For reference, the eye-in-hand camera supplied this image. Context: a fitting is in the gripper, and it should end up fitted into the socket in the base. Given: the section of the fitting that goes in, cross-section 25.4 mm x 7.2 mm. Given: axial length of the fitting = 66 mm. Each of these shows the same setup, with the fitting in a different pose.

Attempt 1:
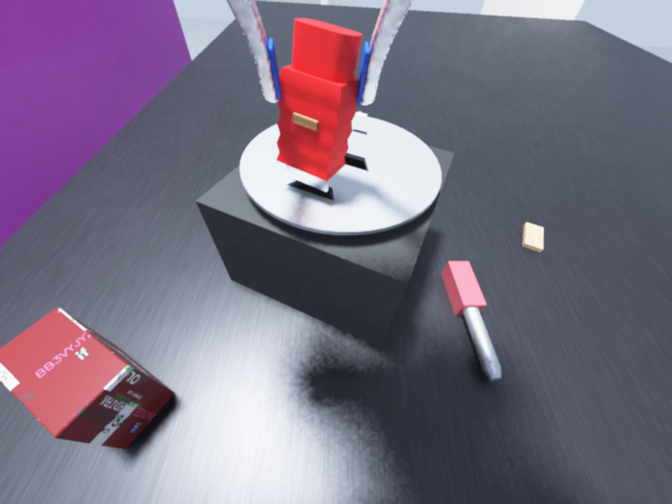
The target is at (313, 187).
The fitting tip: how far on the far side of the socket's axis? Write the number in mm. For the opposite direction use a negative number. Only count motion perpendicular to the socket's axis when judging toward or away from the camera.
0.8
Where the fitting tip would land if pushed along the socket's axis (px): (309, 186)

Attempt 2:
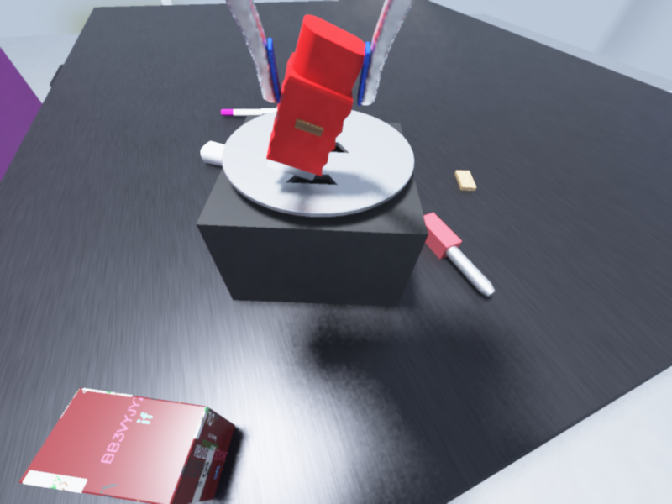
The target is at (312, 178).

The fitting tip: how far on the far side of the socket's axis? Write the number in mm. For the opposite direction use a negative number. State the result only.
-0.3
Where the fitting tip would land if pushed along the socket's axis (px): (291, 179)

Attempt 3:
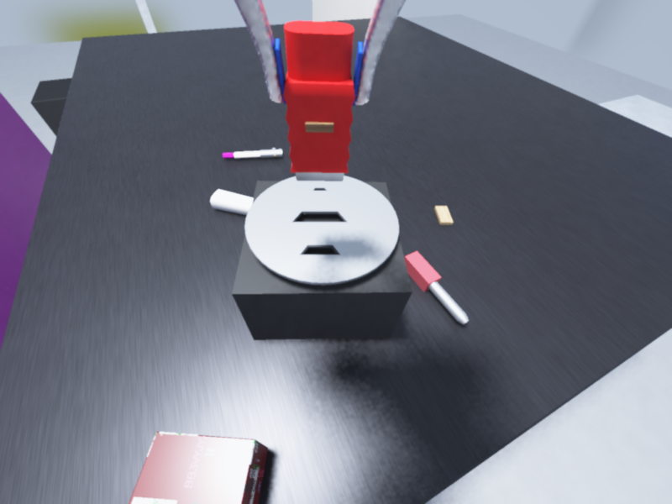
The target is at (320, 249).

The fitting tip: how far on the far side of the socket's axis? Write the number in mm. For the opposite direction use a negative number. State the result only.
0.0
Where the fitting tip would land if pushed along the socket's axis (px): (320, 249)

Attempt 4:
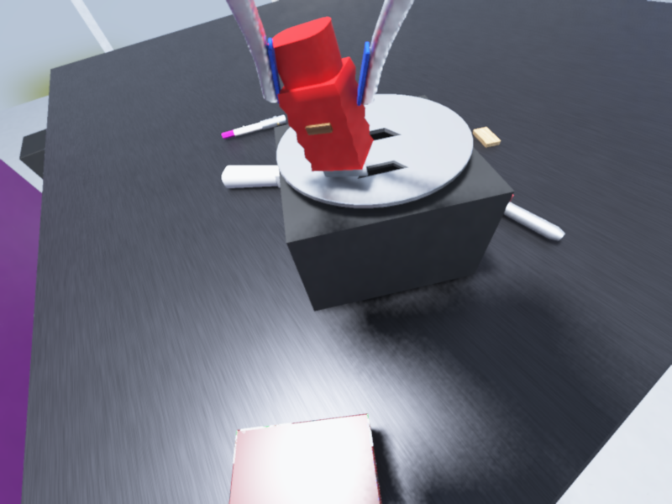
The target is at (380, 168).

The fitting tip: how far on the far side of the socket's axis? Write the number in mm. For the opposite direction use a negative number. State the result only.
-5.4
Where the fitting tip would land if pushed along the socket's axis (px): (348, 176)

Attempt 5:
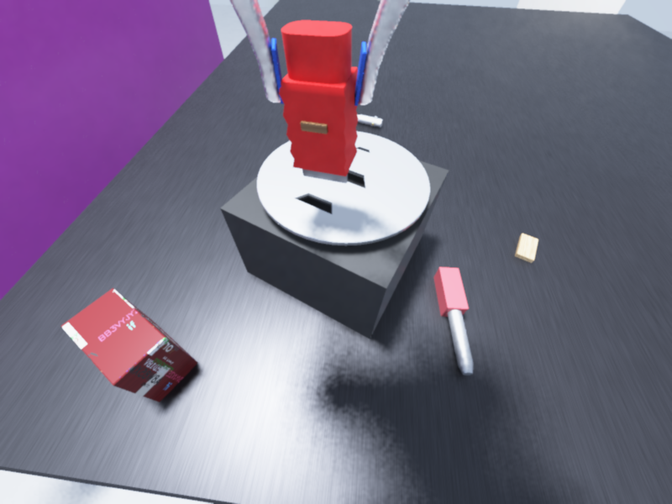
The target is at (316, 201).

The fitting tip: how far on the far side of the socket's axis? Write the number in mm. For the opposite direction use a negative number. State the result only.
-9.3
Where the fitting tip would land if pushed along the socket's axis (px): (327, 211)

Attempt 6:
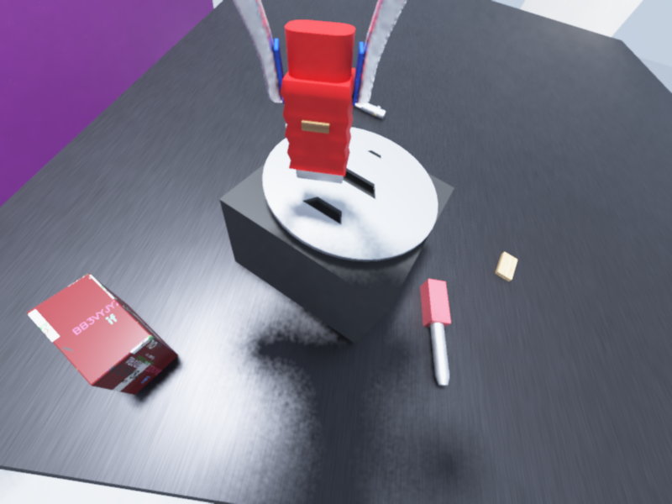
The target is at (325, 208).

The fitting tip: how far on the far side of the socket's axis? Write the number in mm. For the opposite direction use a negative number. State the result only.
0.3
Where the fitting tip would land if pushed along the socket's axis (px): (315, 205)

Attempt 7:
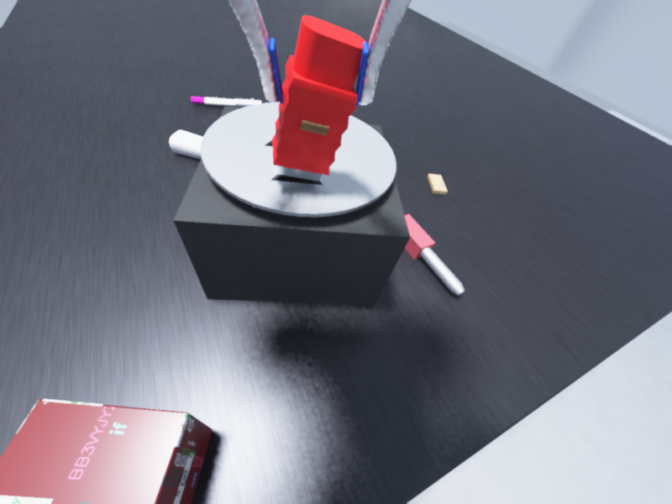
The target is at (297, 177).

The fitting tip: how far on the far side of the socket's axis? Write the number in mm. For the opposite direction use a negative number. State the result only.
-2.3
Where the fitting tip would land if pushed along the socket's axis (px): (295, 179)

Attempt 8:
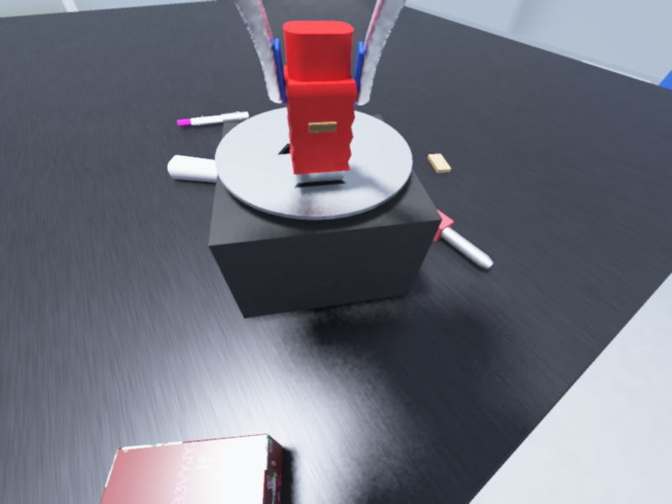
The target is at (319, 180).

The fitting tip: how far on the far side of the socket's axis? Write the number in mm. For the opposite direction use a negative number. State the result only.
0.0
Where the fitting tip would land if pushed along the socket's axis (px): (319, 180)
